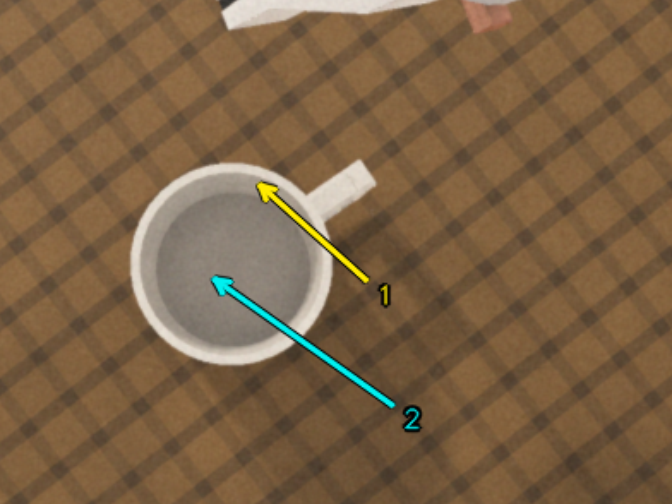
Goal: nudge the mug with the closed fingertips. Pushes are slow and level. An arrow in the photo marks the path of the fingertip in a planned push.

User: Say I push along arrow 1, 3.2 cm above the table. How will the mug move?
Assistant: It slides, and turns counterclockwise by about 45° (seen from above).
